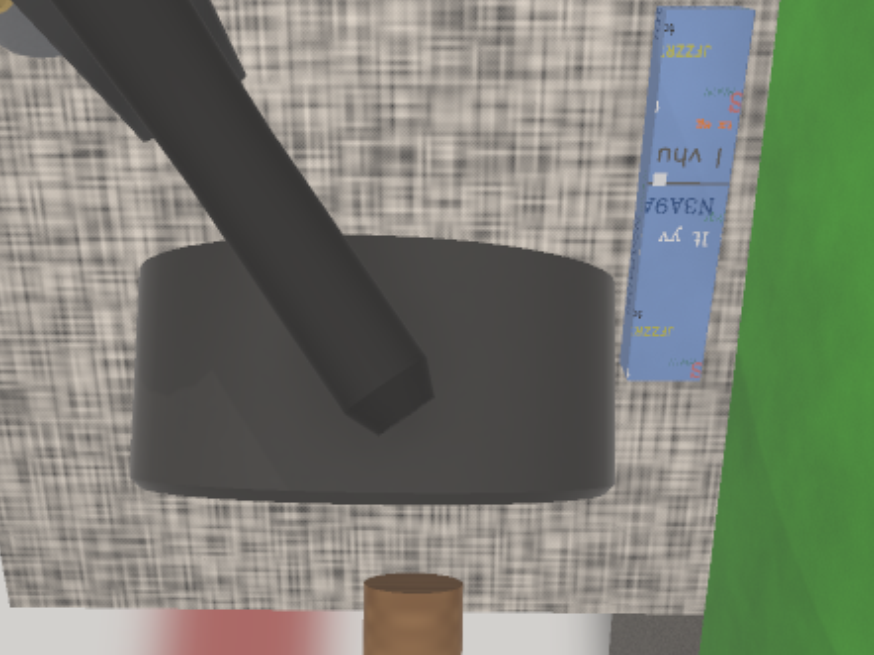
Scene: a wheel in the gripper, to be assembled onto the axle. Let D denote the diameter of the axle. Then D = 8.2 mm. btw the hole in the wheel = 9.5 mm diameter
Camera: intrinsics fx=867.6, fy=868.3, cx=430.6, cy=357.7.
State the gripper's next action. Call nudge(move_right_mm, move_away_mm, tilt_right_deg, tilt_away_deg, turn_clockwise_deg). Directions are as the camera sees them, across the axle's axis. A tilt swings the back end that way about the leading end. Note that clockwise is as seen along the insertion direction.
nudge(3.3, 0.3, 0, -2, 0)
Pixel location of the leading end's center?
(376, 486)
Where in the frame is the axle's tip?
(413, 582)
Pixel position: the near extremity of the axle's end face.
(414, 593)
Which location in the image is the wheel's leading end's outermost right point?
(607, 490)
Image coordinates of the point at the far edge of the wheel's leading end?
(380, 475)
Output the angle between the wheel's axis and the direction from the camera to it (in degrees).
87 degrees
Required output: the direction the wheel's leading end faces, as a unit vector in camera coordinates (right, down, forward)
[-0.02, 1.00, -0.09]
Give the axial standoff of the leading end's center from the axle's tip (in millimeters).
8 mm
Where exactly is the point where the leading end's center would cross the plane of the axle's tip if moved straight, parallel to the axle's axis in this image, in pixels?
(374, 583)
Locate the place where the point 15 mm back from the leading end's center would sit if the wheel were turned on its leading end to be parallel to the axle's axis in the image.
(380, 306)
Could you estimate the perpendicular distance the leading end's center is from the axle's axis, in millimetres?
3 mm
